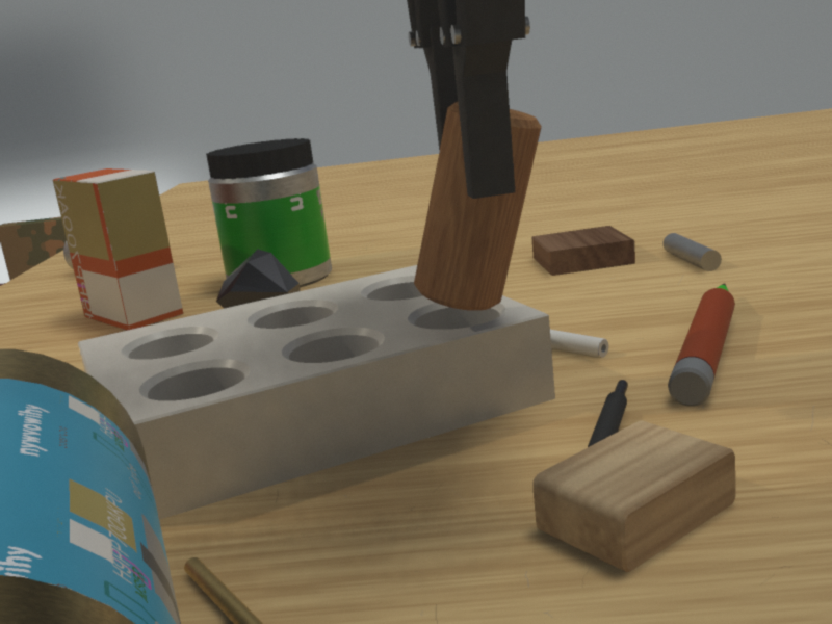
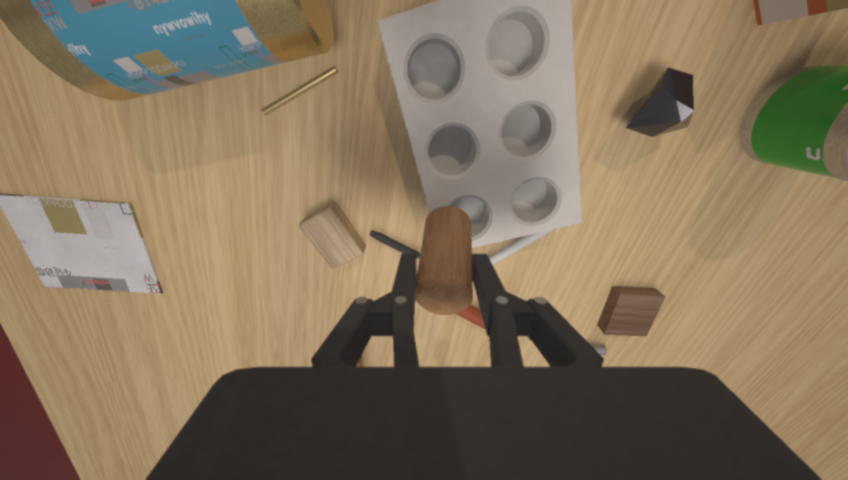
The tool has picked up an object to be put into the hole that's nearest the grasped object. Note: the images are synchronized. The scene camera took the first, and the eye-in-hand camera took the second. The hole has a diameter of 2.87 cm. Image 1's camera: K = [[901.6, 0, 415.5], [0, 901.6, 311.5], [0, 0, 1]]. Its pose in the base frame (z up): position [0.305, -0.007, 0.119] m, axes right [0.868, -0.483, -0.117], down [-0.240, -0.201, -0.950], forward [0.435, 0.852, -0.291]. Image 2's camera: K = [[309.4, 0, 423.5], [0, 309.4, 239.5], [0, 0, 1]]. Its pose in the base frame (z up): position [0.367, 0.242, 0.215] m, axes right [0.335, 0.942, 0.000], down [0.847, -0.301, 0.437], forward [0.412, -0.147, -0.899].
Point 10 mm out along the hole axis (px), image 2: (469, 225)
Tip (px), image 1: (456, 296)
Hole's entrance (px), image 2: (467, 219)
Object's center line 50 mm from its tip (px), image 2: (444, 286)
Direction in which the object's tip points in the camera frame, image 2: [0.10, -0.67, 0.73]
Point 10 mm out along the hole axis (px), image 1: (453, 284)
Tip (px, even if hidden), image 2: (448, 222)

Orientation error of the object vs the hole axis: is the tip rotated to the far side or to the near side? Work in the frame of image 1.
Far side
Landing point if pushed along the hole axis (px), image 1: (459, 325)
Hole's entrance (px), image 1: (456, 313)
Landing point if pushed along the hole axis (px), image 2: (447, 216)

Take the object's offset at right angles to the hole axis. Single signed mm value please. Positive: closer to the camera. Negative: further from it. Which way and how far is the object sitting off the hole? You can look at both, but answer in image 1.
13

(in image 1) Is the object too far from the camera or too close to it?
Too close to the camera, by 13 mm.

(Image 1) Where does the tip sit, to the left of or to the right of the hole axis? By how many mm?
Right, 1 mm

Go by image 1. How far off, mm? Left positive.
-1 mm

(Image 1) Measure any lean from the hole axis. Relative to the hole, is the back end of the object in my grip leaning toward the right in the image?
Yes

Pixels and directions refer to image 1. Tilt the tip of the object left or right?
Right
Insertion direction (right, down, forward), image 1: [0.12, 0.95, 0.29]
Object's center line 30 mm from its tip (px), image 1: (476, 204)
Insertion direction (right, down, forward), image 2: [0.00, -0.44, 0.90]
